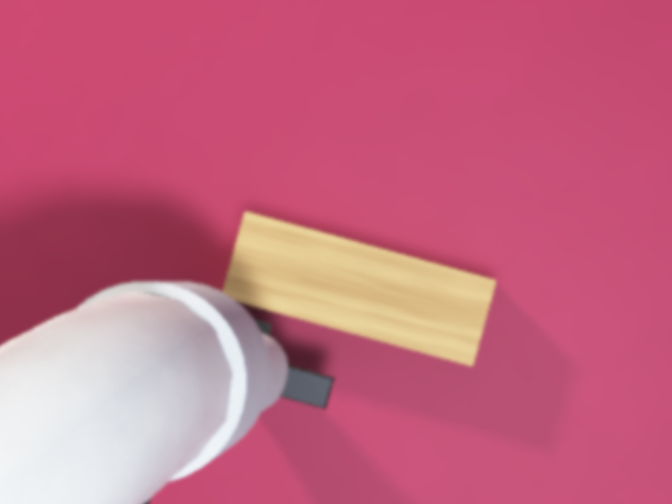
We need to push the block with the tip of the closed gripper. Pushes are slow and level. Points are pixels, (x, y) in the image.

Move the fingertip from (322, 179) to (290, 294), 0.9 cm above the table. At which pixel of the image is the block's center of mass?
(360, 288)

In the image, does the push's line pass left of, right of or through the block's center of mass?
Left of it

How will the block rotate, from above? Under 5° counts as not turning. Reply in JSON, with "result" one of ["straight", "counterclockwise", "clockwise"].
{"result": "counterclockwise"}
